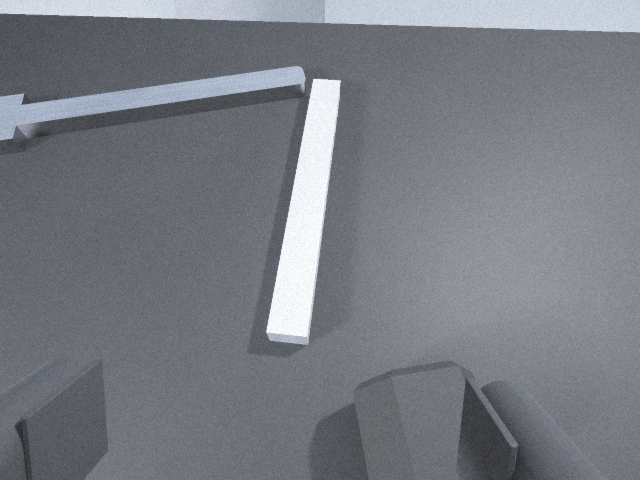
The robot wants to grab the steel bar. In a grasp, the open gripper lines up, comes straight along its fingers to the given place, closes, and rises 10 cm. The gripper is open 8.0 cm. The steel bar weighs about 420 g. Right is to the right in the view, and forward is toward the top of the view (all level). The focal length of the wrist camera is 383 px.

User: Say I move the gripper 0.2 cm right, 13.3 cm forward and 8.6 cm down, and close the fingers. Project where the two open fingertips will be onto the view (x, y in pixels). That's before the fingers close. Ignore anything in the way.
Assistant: (243, 183) and (377, 188)

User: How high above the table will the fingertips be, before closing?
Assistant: 1.5 cm

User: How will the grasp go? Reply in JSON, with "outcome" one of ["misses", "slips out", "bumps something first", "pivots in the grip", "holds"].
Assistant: {"outcome": "holds"}
